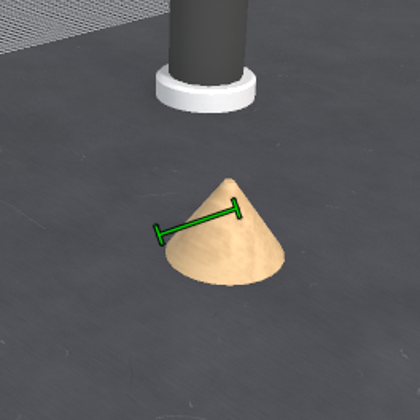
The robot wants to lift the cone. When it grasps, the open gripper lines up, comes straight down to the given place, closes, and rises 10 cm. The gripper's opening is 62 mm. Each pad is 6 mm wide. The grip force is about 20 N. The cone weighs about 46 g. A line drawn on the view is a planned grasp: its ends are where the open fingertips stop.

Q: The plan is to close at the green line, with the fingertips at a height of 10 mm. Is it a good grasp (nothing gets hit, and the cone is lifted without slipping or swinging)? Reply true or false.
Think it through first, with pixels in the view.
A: Open fingertips: (158, 234) and (236, 208)
Way in: clear.
The fingers overlap it by 10 mm from their tips.
They meet a corner or a slope.
That's too steep for friction to hold.
Answer: false
